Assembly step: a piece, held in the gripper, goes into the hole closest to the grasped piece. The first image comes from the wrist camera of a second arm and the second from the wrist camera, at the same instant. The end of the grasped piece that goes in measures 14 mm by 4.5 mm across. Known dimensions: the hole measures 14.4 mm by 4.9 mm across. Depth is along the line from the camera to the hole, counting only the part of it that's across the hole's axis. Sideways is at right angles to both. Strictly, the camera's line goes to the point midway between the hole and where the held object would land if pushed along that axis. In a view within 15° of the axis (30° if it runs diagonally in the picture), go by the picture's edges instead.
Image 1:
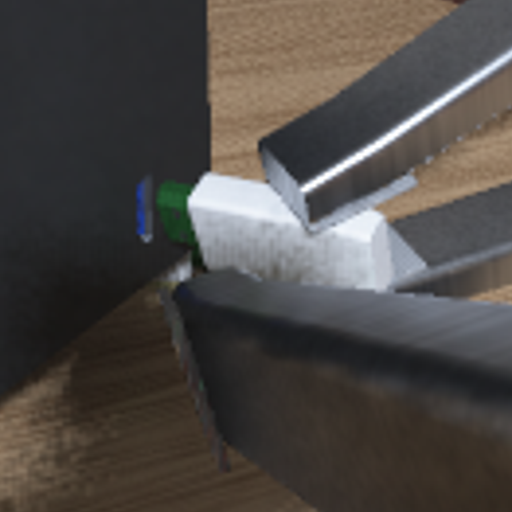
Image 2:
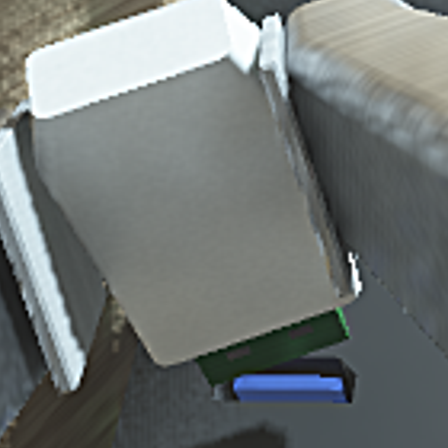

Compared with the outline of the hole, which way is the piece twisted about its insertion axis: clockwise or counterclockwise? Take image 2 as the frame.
It's twisted counterclockwise.

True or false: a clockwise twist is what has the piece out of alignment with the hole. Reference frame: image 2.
False

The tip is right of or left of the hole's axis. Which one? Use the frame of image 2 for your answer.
Right

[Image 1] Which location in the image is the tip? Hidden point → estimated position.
(167,213)

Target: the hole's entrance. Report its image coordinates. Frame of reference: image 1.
(144,210)

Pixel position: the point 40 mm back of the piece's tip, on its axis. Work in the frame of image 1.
(353,251)

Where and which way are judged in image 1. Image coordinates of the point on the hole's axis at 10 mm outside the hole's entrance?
(187,218)

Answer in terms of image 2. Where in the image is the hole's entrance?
(285,378)

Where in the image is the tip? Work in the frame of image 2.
(276,344)

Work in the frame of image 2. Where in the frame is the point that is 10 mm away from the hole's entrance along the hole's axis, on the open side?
(259,327)

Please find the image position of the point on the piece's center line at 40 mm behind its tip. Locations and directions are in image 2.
(149,96)

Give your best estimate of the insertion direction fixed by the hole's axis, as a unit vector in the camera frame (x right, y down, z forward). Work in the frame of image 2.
[0.20, 0.70, 0.69]

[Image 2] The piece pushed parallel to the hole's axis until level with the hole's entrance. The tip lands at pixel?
(291,373)

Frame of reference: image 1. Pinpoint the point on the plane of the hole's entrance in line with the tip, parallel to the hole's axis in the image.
(143,208)
